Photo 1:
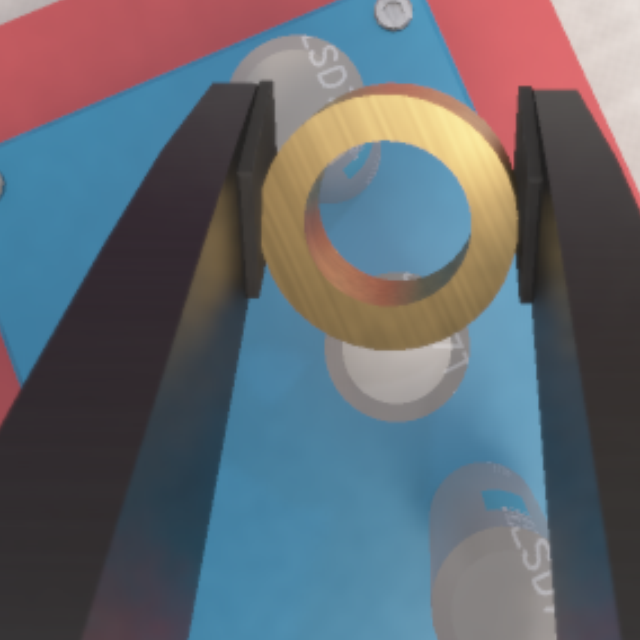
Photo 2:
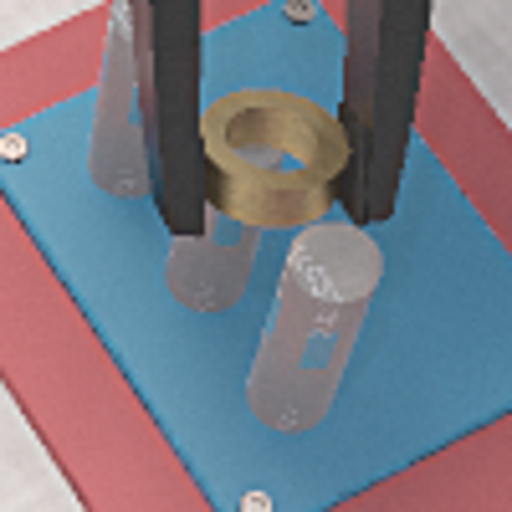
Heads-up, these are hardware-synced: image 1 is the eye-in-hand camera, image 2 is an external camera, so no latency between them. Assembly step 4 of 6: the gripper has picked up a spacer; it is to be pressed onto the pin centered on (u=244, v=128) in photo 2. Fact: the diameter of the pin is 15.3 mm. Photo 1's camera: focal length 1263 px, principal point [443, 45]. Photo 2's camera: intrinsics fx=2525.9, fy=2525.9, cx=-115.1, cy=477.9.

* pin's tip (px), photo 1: [397, 347]
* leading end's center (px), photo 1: [397, 203]
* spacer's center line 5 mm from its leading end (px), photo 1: [391, 215]
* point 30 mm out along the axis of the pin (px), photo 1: [389, 364]
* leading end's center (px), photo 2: [264, 177]
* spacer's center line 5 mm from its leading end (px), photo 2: [270, 154]
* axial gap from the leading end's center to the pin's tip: 7 mm
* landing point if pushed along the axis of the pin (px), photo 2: [257, 201]
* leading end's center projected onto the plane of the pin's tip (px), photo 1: [398, 208]
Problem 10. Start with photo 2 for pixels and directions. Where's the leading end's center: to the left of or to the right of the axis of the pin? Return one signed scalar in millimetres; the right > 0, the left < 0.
5
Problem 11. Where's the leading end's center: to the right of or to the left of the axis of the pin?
right
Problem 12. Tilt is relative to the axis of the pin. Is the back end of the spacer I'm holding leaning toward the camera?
No.
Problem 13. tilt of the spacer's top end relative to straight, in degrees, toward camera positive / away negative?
-17°
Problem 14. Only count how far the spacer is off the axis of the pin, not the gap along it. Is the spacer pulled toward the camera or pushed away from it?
pulled
